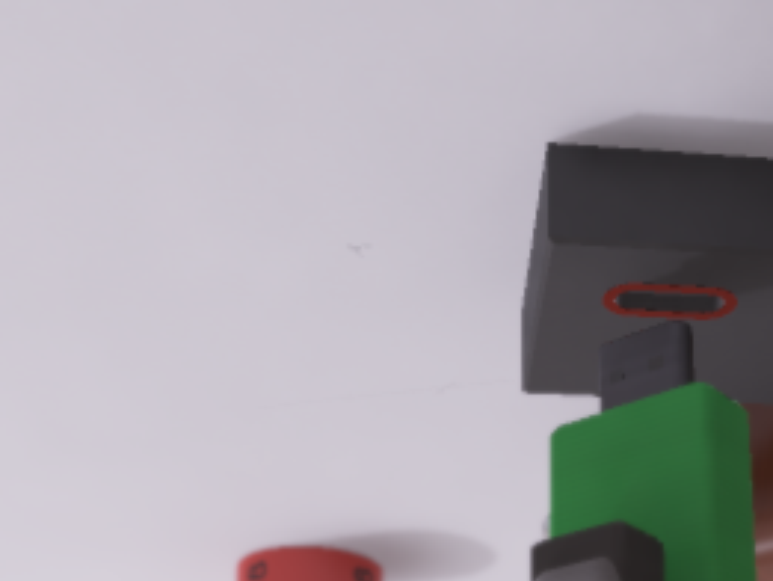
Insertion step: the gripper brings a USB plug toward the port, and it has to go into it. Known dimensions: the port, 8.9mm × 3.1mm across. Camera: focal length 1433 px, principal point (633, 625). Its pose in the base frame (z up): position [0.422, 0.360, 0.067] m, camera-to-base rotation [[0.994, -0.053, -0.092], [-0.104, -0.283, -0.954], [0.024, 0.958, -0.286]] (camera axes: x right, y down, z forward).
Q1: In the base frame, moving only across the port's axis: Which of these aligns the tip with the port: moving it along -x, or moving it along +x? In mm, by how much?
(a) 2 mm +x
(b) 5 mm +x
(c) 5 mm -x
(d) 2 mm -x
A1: a

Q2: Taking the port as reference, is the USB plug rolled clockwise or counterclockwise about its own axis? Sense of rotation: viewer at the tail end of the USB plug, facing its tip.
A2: Counterclockwise

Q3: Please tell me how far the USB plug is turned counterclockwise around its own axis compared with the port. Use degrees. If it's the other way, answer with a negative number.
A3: 42.6

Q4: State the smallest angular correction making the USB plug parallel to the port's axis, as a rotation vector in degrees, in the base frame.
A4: [0, 0, 0]

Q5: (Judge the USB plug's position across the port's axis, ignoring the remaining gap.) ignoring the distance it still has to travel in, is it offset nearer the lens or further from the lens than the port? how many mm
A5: nearer the lens, 2 mm

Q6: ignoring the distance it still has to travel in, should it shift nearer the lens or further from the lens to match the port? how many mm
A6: further from the lens, 2 mm

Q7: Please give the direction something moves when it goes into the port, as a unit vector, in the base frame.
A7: [0.00, 0.00, -1.00]

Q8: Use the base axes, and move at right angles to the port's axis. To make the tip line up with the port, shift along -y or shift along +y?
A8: -y

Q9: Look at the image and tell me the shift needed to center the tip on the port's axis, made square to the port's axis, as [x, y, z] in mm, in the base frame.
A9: [1.9, -2.6, 0.0]

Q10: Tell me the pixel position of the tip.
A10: (644, 337)

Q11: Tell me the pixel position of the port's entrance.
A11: (669, 301)

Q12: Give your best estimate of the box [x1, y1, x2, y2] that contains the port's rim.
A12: [615, 289, 724, 312]

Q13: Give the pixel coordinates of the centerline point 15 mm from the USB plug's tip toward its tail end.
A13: (649, 516)

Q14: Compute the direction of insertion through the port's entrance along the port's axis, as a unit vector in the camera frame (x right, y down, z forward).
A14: [-0.02, -0.96, 0.29]

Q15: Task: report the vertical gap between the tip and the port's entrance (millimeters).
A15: 4 mm

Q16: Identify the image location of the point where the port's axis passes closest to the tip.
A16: (671, 350)

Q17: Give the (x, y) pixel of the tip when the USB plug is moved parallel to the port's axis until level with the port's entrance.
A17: (643, 286)
